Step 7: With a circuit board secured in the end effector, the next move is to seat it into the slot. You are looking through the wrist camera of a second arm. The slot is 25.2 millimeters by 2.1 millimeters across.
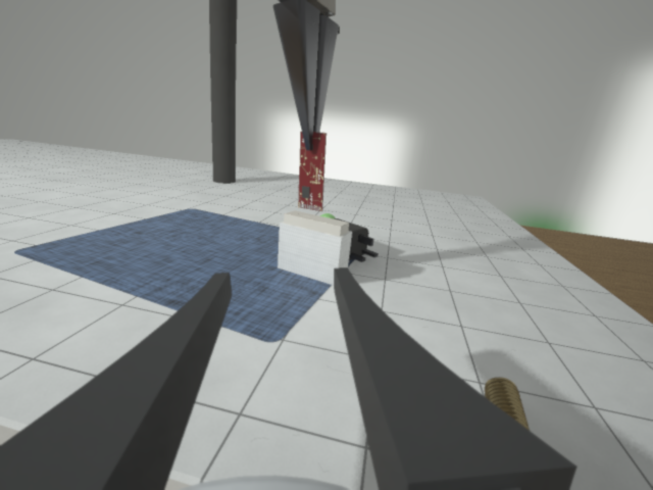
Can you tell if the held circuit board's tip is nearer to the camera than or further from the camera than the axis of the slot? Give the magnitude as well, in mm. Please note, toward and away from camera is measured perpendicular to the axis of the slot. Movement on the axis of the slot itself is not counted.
Can't tell exactly from this view: probably between 12.0 mm nearer and 3.0 mm further. I'd look again from closer, or from another side.
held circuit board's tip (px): (310, 209)
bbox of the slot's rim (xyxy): [297, 213, 322, 219]
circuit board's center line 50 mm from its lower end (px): (312, 151)
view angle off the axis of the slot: 75°
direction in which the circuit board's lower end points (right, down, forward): [-0.06, 0.95, 0.32]
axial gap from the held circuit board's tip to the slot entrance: 6.8 mm
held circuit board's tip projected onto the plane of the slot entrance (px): (309, 216)
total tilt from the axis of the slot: 2°
